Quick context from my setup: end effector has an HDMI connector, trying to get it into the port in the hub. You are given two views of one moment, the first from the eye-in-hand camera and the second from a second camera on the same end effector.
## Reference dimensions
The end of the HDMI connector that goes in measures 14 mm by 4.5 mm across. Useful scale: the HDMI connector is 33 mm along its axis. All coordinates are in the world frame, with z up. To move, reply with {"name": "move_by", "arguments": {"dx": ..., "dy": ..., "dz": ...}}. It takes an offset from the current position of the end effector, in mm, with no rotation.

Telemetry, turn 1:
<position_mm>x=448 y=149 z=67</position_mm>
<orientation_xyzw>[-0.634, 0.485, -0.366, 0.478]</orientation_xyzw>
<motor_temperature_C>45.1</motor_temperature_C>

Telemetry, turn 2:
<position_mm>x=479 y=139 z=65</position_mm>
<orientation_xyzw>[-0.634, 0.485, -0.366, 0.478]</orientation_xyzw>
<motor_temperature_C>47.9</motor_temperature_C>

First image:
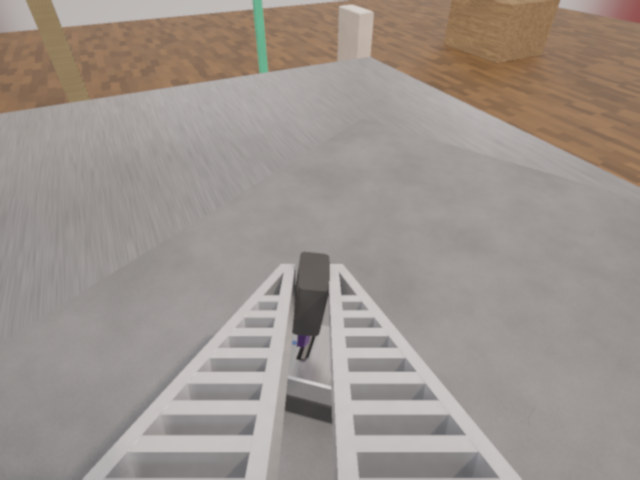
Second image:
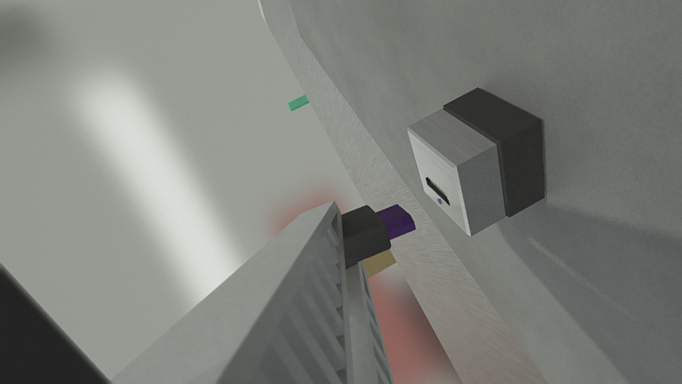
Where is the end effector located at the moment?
x=479 y=139 z=65

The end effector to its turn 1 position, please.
{"name": "move_by", "arguments": {"dx": -31, "dy": 10, "dz": 2}}

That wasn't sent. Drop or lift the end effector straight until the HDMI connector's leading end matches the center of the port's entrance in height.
{"name": "move_by", "arguments": {"dx": 0, "dy": 0, "dz": -14}}

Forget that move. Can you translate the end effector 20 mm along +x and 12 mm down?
{"name": "move_by", "arguments": {"dx": 20, "dy": 0, "dz": -12}}
